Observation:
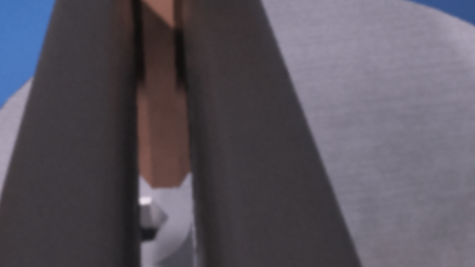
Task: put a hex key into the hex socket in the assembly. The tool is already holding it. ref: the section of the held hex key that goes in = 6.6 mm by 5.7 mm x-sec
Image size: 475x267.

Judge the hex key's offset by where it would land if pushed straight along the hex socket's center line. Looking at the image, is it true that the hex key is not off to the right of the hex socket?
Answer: No
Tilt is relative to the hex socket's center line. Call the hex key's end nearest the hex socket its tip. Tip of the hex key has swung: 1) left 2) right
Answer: 1
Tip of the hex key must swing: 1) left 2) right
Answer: 2
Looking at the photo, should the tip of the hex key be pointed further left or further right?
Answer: It should be pointed further right.
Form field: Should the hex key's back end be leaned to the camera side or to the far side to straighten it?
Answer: The back end should be leaned 5° to the camera side.
